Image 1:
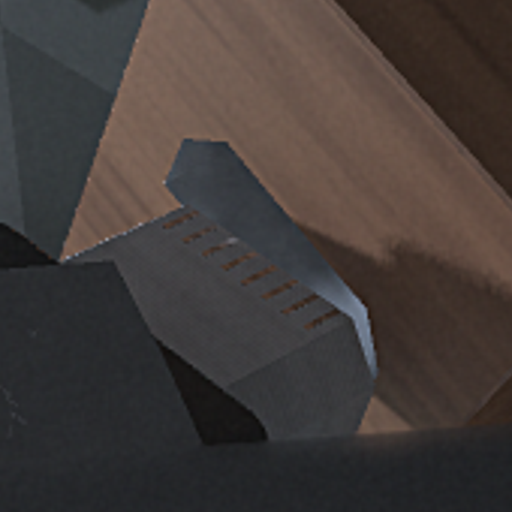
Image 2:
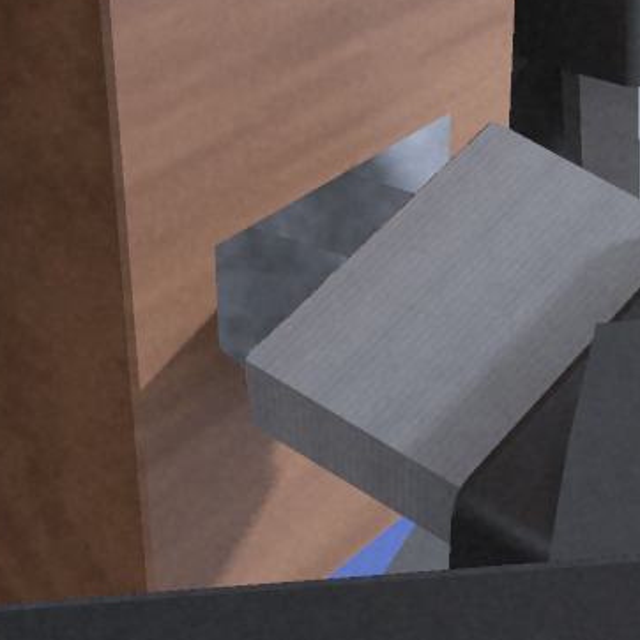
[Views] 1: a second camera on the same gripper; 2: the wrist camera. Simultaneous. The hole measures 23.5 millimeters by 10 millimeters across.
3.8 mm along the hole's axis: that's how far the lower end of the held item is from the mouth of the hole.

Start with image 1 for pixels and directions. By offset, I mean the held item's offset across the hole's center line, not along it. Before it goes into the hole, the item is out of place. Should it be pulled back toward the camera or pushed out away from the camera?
Pushed out
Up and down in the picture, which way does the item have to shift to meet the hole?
Up
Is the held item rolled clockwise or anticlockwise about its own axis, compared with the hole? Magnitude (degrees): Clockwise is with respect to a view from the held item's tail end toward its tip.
18° anticlockwise
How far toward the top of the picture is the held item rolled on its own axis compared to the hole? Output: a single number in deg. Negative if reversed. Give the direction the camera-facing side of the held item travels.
+18
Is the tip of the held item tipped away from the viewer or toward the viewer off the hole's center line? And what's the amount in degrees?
12° away
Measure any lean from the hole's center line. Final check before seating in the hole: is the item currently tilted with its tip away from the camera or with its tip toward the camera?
It is tilted with its tip 12° away from the camera.
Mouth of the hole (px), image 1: [273, 260]
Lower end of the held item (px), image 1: [255, 308]
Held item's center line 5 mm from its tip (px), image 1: [208, 332]
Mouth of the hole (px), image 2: [342, 253]
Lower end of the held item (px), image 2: [372, 287]
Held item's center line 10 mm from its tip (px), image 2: [516, 370]
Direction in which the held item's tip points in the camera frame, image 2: [-0.83, -0.50, 0.23]
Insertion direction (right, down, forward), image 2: [-0.88, -0.33, 0.35]
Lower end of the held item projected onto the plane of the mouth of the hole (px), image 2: [317, 269]
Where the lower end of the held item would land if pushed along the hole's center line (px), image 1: [294, 285]
